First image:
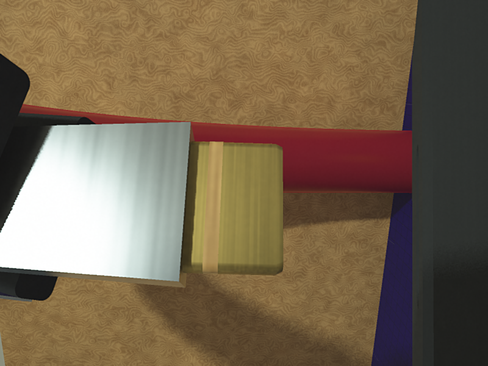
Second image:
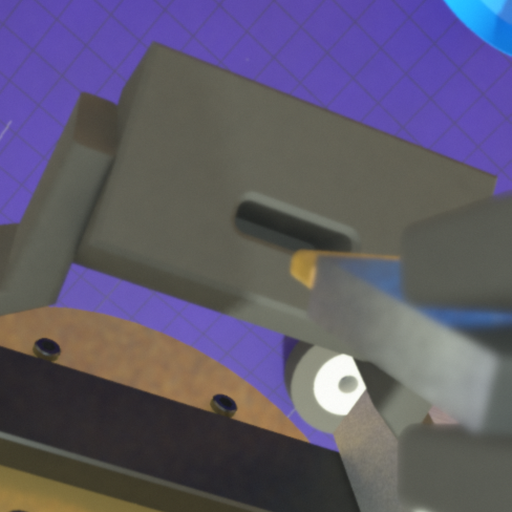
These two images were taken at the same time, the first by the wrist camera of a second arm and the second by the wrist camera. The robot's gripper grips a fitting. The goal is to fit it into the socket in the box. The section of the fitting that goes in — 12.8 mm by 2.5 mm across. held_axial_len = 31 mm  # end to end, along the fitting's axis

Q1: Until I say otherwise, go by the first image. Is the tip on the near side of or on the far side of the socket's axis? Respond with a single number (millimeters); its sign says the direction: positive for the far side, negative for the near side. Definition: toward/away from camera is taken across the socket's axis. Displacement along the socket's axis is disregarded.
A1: -5.0

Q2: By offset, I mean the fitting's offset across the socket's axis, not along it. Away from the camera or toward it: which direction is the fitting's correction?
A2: Away from the camera.

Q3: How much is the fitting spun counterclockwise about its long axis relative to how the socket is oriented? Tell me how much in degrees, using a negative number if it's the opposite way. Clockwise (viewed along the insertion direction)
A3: 15.1

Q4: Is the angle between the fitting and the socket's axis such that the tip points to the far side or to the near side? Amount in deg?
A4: 20.5° to the far side

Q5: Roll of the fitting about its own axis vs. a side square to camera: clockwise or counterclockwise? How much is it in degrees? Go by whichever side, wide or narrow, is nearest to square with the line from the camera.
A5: 16.3° counterclockwise

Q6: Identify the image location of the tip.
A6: (281, 207)

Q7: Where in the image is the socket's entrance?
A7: (417, 225)

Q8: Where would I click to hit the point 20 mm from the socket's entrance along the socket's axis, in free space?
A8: (226, 219)

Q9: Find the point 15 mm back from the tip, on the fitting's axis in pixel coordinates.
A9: (125, 202)

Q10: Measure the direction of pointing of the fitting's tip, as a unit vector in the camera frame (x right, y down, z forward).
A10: [1.00, 0.03, 0.01]

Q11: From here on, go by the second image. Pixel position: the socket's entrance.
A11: (297, 232)

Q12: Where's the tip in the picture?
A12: (355, 266)

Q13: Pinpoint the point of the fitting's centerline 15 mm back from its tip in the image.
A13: (439, 313)

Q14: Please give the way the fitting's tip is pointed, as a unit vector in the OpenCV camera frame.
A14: [-0.07, -0.28, 0.96]

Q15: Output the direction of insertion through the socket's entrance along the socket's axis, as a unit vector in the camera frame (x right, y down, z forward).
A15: [-0.18, 0.06, 0.98]

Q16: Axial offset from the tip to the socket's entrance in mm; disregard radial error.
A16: 12.3 mm

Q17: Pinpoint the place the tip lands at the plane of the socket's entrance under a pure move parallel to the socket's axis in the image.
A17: (296, 278)

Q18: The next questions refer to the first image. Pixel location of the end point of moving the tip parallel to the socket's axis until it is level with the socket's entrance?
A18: (420, 210)
